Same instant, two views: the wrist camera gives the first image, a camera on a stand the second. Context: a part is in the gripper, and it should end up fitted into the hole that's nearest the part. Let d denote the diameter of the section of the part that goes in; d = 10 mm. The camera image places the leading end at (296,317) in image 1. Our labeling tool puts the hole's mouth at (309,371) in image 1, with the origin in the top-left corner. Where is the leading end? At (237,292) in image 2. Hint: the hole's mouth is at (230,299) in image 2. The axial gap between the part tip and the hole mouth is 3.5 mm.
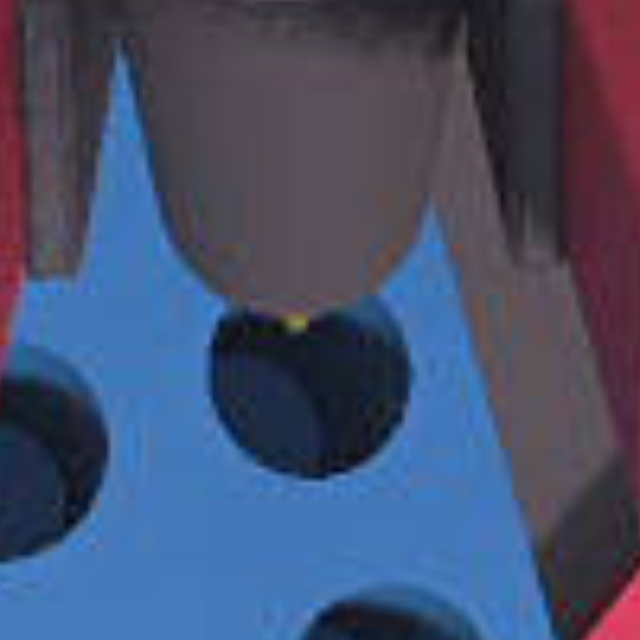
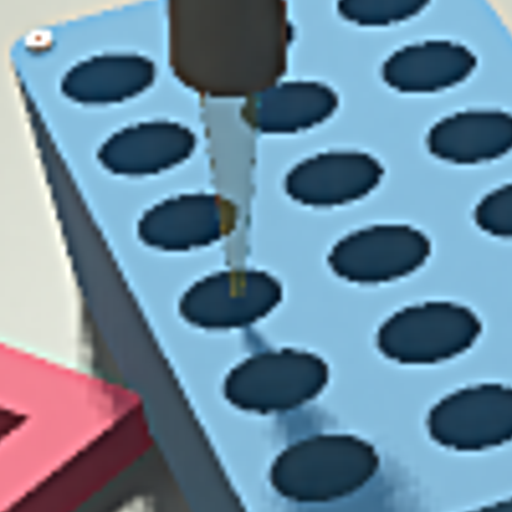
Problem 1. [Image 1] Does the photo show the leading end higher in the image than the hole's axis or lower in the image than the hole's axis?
Higher

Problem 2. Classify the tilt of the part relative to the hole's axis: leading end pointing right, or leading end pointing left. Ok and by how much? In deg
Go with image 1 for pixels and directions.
Right, 10 deg

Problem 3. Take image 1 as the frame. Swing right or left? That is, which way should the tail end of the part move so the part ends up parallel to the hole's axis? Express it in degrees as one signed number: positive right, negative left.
10
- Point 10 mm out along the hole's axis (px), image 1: (332,349)
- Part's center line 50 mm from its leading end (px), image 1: (292,148)
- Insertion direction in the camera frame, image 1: [-0.17, 0.41, 0.90]
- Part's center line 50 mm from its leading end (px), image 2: (227,23)
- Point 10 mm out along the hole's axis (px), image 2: (217,248)
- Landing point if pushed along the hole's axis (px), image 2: (241,310)
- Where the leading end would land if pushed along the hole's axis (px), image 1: (289,325)
